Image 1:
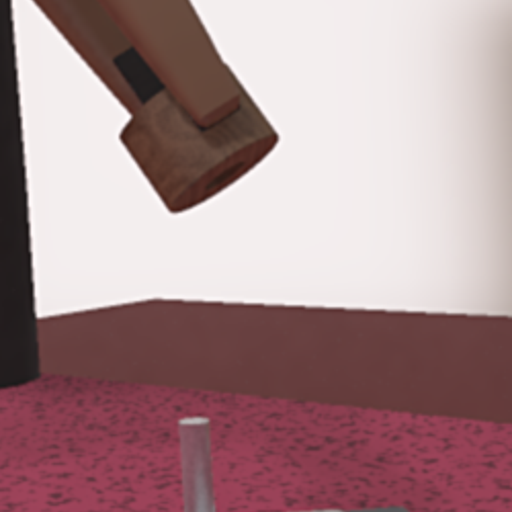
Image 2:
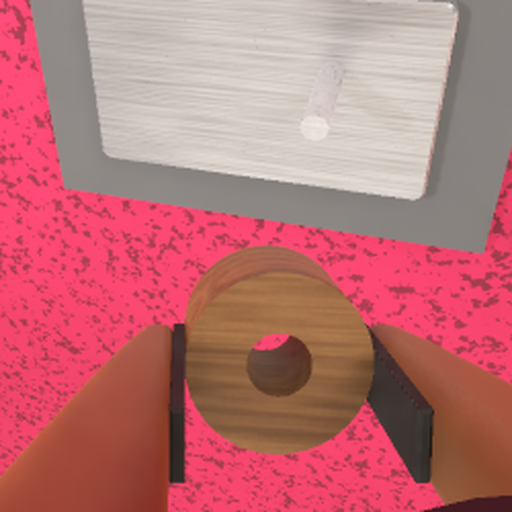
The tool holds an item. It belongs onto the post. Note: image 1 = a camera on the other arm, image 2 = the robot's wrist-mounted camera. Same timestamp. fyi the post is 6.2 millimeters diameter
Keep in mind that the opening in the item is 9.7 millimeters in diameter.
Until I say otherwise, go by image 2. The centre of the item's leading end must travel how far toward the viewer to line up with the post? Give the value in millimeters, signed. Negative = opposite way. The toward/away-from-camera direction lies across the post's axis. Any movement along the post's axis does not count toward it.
+9.5
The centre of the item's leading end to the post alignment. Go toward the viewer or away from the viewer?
Toward
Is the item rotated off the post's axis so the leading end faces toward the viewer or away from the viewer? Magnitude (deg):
32 deg away
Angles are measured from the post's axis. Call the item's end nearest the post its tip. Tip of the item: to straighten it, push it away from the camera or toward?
Toward
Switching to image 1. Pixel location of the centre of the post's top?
[194, 421]
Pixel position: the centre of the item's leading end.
[225, 175]
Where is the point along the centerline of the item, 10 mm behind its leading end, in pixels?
[197, 136]
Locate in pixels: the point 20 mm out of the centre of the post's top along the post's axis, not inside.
[187, 323]
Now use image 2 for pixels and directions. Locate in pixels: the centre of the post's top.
[314, 128]
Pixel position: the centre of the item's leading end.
[264, 323]
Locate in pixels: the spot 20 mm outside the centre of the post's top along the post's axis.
[297, 179]
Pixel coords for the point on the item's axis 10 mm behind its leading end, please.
[272, 343]
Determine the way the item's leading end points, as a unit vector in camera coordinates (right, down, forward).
[0.00, -0.13, 0.99]
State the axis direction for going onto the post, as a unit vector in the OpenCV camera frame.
[0.30, -0.57, 0.76]
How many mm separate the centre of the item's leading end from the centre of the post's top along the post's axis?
49.8 mm
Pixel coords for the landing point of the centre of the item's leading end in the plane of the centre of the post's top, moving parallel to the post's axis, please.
[312, 164]
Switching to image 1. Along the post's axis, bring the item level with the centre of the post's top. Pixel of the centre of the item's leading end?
[240, 417]
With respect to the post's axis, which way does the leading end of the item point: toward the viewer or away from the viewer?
Toward
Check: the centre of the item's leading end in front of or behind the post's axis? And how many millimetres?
1.6 mm behind
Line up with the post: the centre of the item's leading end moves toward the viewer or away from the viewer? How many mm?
1.6 mm toward
